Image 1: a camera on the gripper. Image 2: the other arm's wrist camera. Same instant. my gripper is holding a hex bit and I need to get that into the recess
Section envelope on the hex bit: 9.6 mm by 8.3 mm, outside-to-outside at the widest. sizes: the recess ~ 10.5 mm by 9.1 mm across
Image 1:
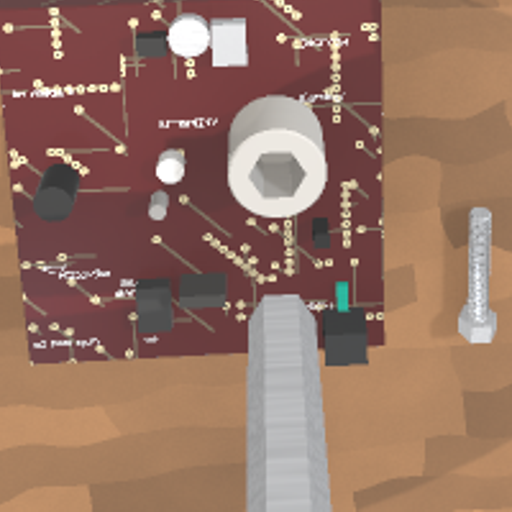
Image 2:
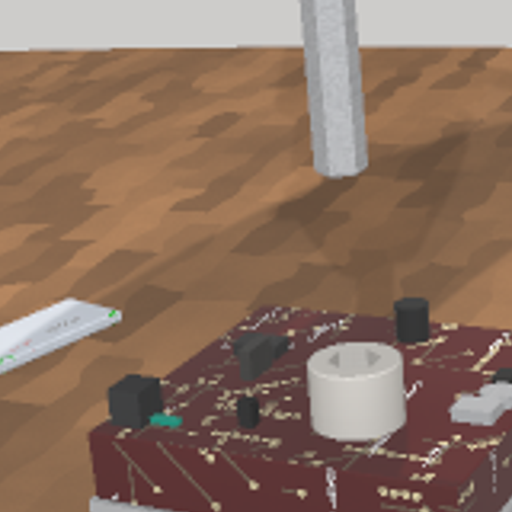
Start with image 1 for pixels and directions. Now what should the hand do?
It's lined up and straight, so slide it straight in.
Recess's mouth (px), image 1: (277, 175)
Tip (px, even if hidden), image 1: (281, 317)
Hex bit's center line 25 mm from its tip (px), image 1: (287, 466)
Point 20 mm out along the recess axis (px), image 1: (280, 246)
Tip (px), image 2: (341, 171)
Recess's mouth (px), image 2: (354, 359)
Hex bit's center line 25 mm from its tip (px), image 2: (330, 34)
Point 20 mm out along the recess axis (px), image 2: (346, 257)
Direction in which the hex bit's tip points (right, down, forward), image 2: [0.09, 0.93, 0.35]
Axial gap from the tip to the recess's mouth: 36.3 mm
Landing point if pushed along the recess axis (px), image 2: (356, 358)
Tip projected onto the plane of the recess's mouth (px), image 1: (276, 174)
